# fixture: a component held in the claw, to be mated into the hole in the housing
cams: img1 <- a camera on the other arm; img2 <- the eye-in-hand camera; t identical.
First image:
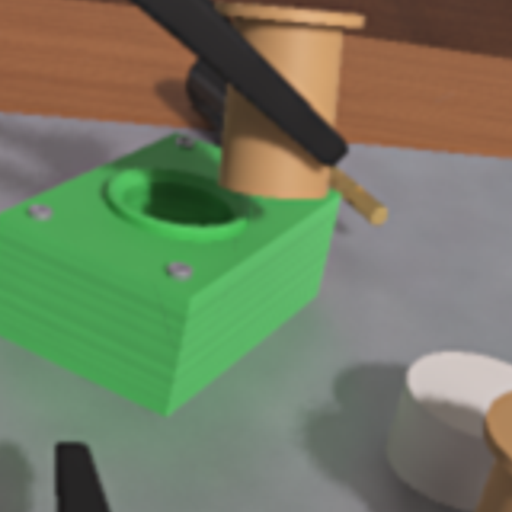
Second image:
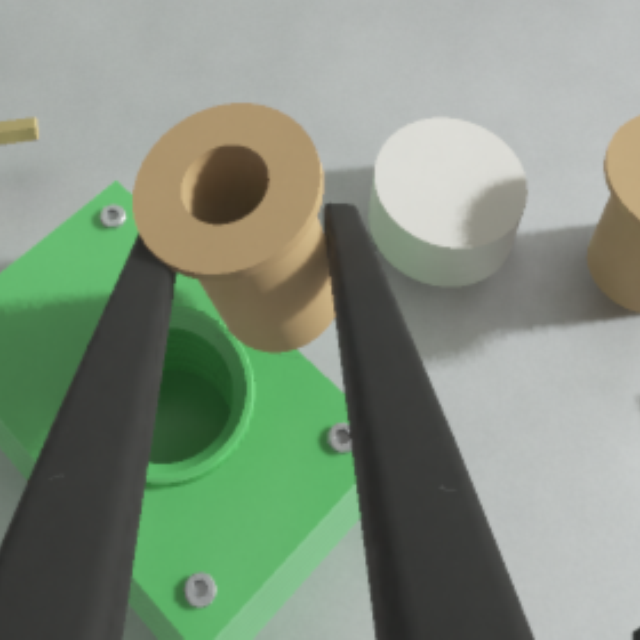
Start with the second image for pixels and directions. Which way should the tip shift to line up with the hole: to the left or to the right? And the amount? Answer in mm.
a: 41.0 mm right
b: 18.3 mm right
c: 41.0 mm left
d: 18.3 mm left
d

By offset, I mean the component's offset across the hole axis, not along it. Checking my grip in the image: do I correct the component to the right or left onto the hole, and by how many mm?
Left, 18.3 mm

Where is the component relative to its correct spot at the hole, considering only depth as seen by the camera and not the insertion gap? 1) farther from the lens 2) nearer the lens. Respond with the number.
1

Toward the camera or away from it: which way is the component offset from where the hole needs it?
Away

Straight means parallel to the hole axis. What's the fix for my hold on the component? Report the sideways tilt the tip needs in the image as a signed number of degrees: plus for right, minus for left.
-15°
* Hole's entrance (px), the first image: (179, 196)
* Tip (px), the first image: (272, 188)
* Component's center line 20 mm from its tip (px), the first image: (283, 75)
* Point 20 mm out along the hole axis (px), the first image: (197, 97)
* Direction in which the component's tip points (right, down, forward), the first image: [-0.07, 0.98, 0.16]
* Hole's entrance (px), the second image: (163, 387)
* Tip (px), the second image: (279, 291)
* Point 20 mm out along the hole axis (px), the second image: (156, 329)
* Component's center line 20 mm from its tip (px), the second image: (246, 226)
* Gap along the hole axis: 10.4 mm
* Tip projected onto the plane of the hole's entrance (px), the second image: (278, 322)
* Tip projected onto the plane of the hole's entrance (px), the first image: (261, 241)
